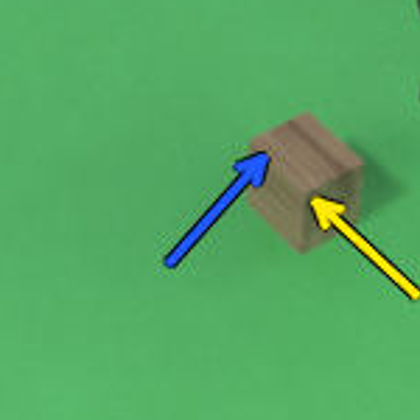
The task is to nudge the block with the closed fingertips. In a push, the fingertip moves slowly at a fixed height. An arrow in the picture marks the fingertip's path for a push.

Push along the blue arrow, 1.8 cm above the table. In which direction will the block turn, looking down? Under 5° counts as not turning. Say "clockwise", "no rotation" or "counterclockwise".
clockwise
